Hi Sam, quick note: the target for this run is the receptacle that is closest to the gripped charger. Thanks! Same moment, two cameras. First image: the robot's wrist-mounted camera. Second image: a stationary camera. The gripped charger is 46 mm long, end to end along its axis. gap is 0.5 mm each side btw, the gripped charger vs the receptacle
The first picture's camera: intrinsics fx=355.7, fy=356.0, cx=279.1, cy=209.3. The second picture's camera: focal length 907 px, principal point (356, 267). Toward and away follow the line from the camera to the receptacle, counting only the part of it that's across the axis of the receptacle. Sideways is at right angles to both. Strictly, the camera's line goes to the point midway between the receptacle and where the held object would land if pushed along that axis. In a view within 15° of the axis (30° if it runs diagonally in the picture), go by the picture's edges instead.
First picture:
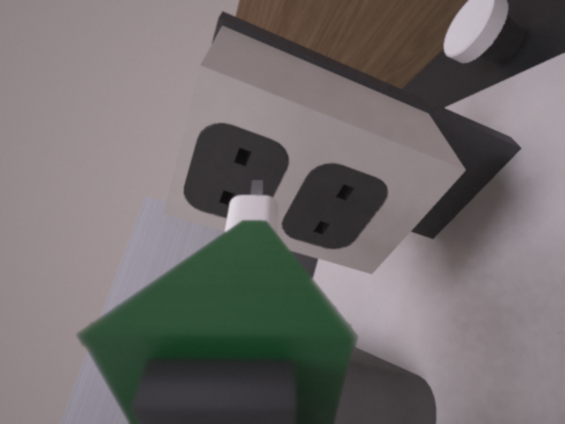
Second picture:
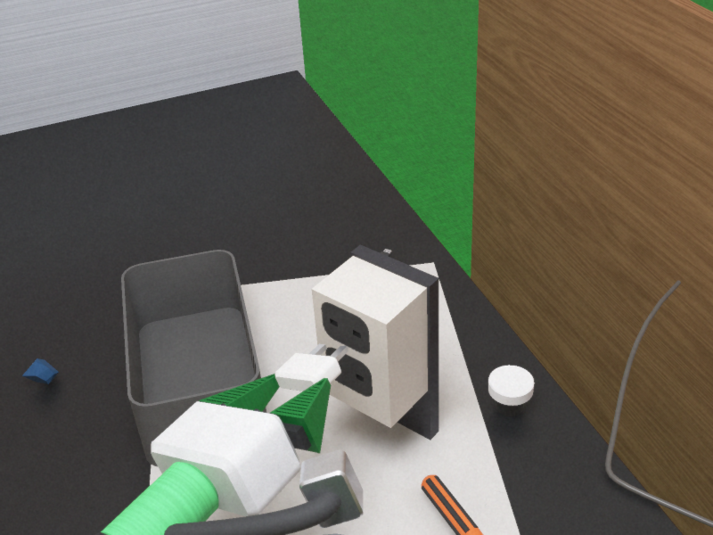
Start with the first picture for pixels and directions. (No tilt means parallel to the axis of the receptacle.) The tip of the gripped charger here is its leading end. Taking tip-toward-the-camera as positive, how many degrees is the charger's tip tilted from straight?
-3 degrees
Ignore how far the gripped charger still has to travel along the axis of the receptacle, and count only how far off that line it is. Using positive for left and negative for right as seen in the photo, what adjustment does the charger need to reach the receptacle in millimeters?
+11 mm
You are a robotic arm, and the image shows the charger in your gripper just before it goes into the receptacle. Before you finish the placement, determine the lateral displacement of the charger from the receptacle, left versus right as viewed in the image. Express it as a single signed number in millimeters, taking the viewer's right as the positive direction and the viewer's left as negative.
+11 mm
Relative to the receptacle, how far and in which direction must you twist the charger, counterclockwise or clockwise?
Twist it 21° clockwise.
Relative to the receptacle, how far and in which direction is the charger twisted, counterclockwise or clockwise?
It's twisted 21° counterclockwise.
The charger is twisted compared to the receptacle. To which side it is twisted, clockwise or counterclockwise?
Counterclockwise
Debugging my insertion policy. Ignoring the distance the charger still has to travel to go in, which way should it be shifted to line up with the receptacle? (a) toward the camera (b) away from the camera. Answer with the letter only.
a
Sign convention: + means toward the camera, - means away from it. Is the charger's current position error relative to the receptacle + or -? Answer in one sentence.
The error is -.
